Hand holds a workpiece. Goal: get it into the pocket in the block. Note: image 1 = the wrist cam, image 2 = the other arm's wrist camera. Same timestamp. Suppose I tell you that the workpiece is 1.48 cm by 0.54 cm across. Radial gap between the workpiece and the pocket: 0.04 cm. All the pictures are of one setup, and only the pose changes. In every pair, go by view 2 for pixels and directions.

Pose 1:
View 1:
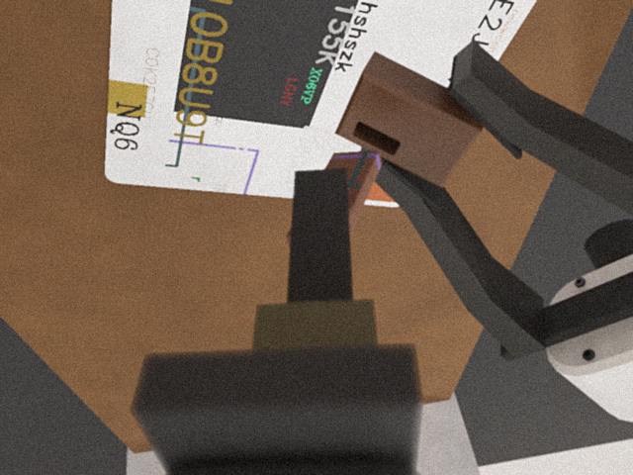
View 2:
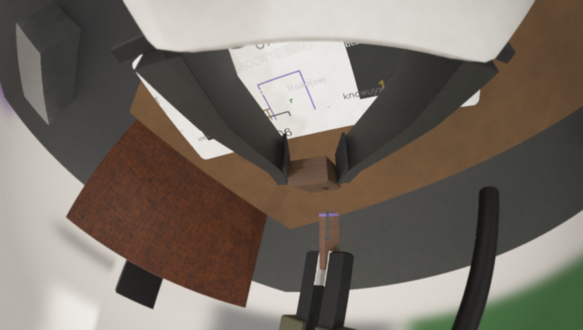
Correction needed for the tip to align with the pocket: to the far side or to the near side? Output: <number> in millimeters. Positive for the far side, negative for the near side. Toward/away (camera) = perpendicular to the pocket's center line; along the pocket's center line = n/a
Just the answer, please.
-2.8
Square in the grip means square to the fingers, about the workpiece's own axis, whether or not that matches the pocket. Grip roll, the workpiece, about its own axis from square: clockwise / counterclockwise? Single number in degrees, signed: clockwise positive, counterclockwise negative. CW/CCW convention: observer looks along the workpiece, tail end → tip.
-11
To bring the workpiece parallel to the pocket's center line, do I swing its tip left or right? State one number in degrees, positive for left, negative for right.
2
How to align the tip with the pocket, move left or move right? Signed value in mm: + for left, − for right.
-0.5
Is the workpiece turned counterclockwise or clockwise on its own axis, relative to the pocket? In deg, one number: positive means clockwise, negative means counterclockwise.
-35
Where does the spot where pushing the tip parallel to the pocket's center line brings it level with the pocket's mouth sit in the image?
(327,189)
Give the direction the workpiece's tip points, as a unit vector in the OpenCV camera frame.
[-0.01, -0.98, 0.22]

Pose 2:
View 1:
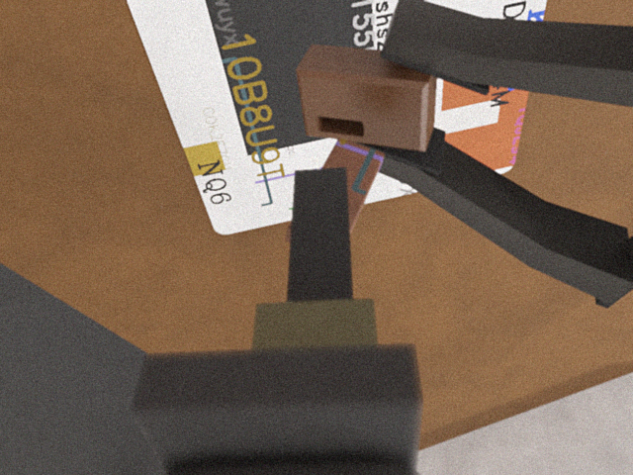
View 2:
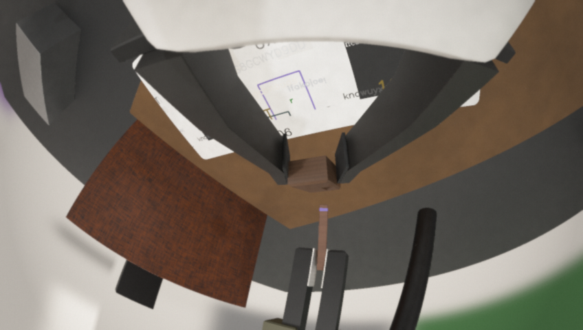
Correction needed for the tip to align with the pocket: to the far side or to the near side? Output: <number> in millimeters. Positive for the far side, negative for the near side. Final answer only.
9.5
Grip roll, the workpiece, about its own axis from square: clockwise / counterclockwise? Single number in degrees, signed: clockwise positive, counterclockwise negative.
14
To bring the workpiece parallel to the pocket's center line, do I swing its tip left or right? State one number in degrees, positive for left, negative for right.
5
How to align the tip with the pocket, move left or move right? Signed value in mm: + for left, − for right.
-3.6
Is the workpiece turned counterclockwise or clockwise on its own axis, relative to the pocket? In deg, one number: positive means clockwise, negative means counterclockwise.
14
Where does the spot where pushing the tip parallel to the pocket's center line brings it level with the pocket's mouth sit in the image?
(322,187)
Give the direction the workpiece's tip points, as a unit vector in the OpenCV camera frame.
[0.04, -0.98, 0.20]

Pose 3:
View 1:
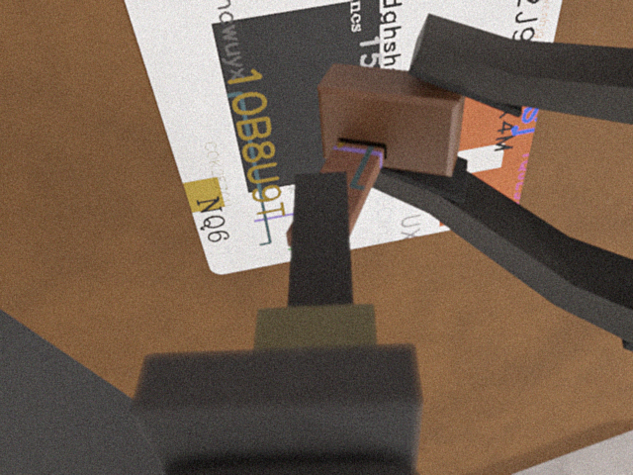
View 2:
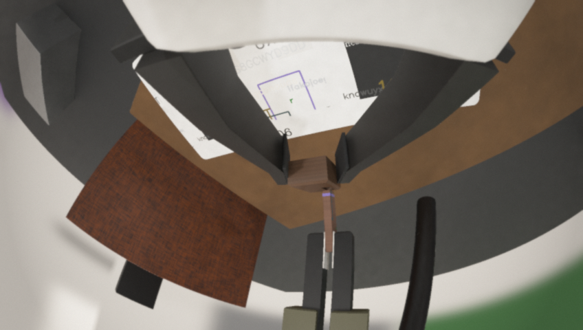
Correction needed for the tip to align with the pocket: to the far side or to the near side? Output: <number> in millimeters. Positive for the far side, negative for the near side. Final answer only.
0.0
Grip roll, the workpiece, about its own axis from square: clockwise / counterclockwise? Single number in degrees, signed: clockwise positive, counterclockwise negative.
0
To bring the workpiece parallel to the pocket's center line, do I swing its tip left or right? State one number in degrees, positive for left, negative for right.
0
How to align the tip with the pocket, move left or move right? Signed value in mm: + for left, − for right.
0.0
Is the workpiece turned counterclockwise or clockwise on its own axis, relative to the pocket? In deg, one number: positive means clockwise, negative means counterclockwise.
0
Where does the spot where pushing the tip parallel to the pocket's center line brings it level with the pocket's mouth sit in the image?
(328,188)
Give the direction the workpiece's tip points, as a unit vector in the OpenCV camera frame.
[-0.05, -0.97, 0.23]
